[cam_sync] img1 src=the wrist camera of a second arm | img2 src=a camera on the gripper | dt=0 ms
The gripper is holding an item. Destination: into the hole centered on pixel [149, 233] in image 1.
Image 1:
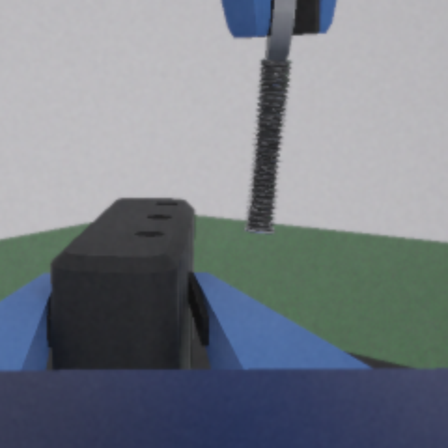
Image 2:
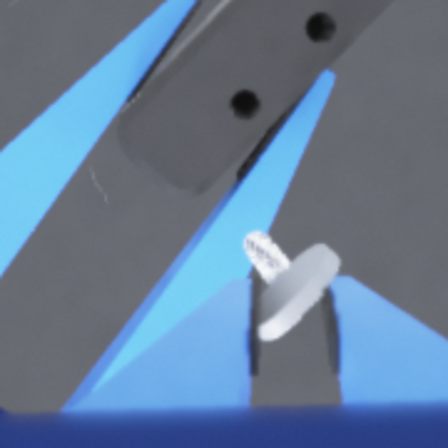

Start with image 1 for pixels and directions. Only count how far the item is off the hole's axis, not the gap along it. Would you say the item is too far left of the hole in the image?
No
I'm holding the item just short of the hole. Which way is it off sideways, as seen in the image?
Right.
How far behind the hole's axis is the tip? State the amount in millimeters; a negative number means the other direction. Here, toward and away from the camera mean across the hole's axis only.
-17.1
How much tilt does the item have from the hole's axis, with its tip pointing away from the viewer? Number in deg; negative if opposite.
-4.7
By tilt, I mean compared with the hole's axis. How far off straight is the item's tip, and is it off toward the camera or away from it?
4.7°, toward the camera
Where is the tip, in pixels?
(259, 231)
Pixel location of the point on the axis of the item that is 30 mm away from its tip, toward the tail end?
(278, 37)
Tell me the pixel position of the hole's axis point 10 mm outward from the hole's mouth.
(150, 179)
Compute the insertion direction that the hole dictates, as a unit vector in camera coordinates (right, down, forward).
[0.00, 0.99, 0.17]
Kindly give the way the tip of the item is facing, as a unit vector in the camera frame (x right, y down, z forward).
[-0.08, 0.99, 0.10]
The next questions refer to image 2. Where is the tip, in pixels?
(257, 244)
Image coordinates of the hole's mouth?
(245, 105)
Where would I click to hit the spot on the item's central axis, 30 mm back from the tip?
(290, 288)
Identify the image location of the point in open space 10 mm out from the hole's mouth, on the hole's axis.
(248, 111)
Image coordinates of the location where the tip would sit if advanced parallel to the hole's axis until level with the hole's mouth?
(255, 239)
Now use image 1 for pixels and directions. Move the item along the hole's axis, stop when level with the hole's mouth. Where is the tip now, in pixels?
(258, 256)
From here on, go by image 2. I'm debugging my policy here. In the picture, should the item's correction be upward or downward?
Upward
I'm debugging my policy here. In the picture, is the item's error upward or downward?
Downward
